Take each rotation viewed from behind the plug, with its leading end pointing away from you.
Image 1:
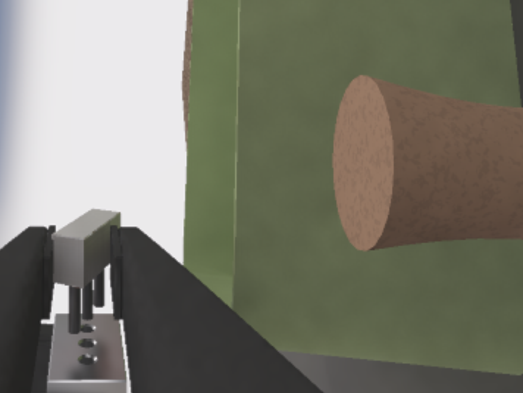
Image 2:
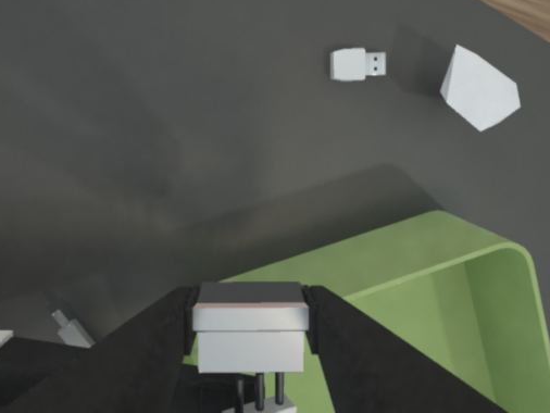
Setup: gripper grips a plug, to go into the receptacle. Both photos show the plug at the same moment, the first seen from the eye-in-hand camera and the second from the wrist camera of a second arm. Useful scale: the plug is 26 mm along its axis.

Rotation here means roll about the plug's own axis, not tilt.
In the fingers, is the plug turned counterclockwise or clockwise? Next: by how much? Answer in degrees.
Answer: 25° clockwise

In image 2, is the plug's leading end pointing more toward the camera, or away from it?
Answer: Toward

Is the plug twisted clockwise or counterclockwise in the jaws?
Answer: Clockwise
